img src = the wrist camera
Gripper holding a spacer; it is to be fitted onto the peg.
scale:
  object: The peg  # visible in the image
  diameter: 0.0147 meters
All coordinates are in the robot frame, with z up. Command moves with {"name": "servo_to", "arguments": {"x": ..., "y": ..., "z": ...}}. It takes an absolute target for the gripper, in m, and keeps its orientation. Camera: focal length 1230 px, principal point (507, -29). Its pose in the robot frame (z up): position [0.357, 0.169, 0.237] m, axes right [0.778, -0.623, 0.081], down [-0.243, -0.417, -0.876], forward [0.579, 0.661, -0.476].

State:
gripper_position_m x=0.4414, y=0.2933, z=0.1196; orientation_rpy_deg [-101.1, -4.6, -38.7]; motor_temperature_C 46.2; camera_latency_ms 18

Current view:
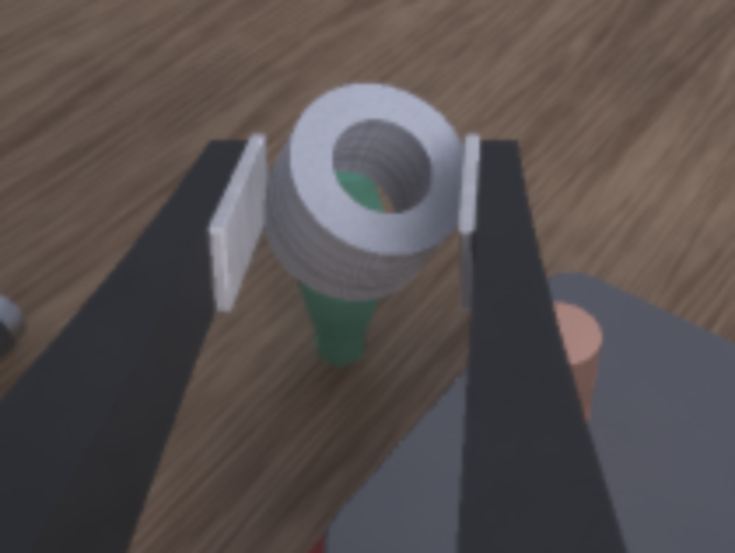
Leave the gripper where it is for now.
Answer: {"name": "servo_to", "arguments": {"x": 0.4414, "y": 0.2933, "z": 0.1196}}
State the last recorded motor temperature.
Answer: 46.2 C
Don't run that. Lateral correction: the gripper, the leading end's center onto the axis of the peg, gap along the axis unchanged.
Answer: {"name": "servo_to", "arguments": {"x": 0.4752, "y": 0.2770, "z": 0.1196}}
